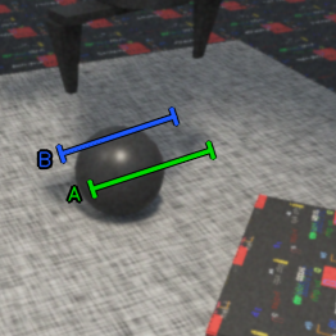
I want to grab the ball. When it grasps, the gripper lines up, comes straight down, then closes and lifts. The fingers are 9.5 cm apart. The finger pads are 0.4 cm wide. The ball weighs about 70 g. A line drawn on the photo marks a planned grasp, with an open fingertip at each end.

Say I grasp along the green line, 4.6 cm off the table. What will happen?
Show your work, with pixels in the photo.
Open fingertips: (92, 189) and (211, 150)
Way in: clear.
Between the pads: nothing. They close 0.4 cm to the side of it.
Answer: The fingers miss it, and close on air.
